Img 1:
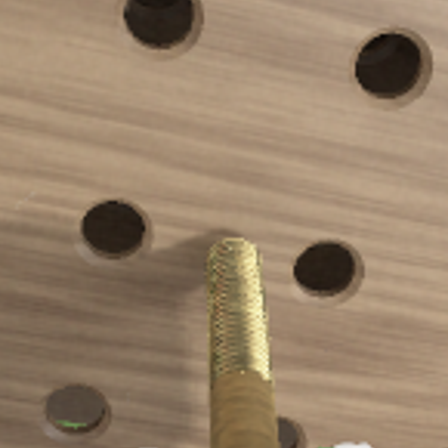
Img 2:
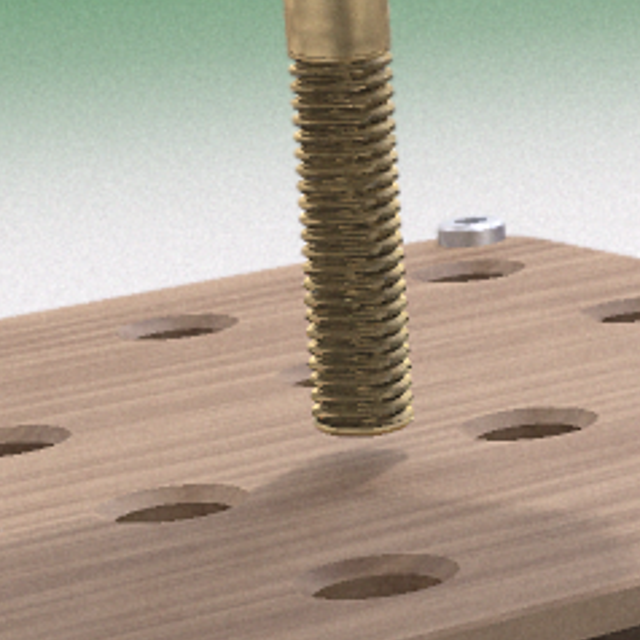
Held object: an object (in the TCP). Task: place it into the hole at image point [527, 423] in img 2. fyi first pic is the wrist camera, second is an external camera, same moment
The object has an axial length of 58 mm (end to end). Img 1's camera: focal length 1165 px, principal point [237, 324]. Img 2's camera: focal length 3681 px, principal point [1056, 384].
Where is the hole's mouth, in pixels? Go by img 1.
[325, 274]
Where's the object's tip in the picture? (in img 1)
[233, 260]
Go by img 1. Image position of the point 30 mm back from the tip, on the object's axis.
[241, 398]
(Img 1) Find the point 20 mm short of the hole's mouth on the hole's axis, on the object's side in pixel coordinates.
[347, 346]
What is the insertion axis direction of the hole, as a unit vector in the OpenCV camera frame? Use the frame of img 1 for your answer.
[-0.07, -0.51, 0.86]
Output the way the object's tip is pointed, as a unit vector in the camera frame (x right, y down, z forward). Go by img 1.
[-0.04, -0.59, 0.81]
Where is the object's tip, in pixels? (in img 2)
[363, 422]
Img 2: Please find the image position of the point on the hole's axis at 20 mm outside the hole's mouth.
[504, 176]
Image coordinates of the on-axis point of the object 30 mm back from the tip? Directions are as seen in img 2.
[338, 43]
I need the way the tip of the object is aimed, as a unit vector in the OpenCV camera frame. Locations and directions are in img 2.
[0.00, 0.95, 0.31]
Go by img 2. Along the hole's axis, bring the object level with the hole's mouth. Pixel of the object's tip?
[367, 456]
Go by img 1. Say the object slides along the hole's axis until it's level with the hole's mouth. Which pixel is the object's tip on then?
[232, 251]
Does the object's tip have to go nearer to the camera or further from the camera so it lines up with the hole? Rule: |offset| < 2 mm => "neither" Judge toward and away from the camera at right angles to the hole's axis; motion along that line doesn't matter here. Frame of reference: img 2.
Further
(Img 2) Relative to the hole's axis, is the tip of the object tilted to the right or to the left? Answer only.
Left
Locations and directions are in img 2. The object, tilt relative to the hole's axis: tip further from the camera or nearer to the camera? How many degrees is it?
Further, 6°
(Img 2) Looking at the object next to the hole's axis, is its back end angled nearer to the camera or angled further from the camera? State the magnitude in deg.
Nearer, 6°
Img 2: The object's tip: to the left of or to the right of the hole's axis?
Left
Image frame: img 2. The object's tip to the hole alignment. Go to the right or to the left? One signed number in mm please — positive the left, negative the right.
-13
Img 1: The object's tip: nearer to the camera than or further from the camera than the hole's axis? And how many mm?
Nearer, 7 mm
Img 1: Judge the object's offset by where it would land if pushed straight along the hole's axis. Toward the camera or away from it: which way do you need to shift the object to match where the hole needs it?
Away
